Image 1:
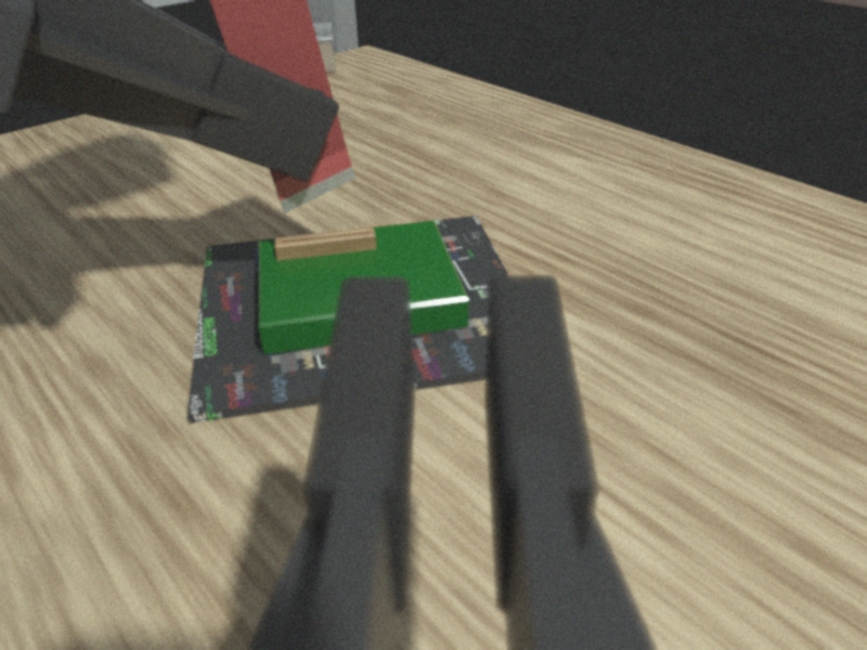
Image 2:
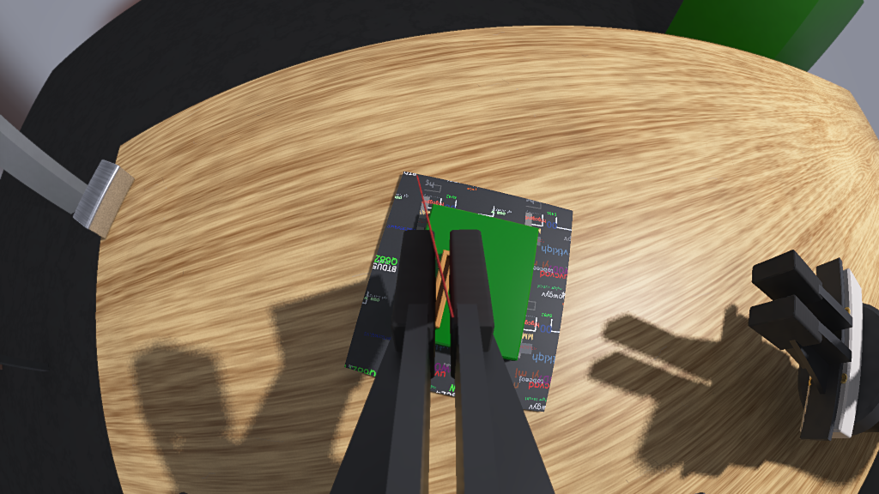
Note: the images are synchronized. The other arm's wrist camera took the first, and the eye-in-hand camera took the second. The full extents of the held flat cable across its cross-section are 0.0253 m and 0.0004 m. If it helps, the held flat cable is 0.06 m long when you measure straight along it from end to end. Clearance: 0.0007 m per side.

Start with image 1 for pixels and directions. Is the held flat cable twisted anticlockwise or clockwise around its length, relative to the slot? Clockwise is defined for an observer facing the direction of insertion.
Anticlockwise
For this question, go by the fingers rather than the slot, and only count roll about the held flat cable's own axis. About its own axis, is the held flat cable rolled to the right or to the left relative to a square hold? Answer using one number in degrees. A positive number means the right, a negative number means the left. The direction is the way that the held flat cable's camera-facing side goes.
14
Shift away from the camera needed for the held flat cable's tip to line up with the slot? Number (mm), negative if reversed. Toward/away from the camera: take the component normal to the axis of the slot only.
0
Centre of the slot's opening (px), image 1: (325, 236)
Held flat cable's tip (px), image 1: (320, 195)
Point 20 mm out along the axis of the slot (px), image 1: (317, 176)
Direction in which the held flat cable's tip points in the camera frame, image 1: [0.18, 0.79, 0.59]
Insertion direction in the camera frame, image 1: [0.02, 0.81, 0.58]
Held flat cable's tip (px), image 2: (441, 277)
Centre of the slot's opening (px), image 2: (441, 287)
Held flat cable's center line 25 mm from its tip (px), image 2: (439, 268)
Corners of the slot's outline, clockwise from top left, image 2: (447, 254), (451, 255), (435, 321), (431, 320)
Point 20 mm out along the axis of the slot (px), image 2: (443, 273)
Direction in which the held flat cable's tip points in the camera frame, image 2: [0.04, 0.18, 0.98]
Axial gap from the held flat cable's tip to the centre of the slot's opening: 14 mm
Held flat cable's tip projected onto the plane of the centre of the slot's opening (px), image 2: (440, 286)
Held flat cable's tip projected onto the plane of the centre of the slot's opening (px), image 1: (325, 235)
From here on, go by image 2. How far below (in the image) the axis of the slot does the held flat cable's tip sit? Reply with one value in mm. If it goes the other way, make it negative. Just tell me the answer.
0
